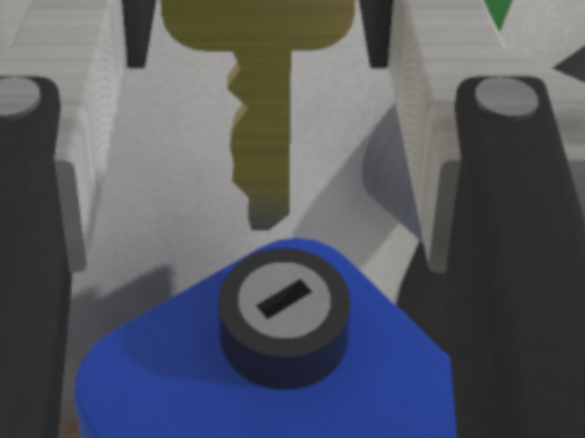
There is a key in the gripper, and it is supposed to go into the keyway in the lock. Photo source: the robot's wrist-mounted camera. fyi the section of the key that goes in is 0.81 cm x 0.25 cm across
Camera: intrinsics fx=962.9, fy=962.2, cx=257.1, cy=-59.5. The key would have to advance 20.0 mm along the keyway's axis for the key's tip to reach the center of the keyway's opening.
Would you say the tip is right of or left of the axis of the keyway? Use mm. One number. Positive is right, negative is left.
-4
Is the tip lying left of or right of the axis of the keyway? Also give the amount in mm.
left, 4 mm
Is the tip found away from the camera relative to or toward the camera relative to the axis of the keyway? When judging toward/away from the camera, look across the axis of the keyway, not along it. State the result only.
toward
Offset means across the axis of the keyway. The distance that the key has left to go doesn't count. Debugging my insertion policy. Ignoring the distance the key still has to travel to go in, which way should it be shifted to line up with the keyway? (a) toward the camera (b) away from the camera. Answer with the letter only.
b
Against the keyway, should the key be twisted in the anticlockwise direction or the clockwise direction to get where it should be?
anticlockwise
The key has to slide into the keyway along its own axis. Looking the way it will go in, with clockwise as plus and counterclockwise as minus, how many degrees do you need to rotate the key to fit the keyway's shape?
-36°
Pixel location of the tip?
(259, 223)
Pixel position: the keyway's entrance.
(284, 298)
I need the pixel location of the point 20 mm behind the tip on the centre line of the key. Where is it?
(259, 111)
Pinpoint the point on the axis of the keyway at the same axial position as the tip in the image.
(285, 204)
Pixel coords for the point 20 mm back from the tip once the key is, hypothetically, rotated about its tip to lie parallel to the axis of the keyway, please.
(259, 112)
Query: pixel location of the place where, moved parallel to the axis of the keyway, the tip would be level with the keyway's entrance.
(260, 319)
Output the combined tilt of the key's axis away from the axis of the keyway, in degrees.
1°
